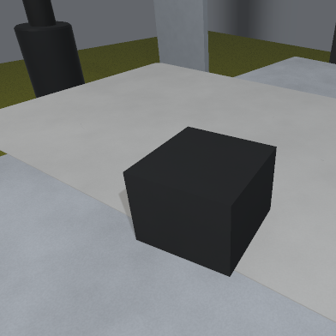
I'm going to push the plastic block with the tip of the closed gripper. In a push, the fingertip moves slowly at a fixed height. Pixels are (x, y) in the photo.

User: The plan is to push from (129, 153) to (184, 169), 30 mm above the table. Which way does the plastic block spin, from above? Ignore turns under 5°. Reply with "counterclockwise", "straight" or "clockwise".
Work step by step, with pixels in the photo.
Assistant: In the photo, it goes mostly right.
The center of mass is at (206, 193). Projected to the push's height, it's at (205, 176).
The push's line passes through the center of mass.
Pushing right, through the center of mass, slides it with almost no turn.
Answer: straight
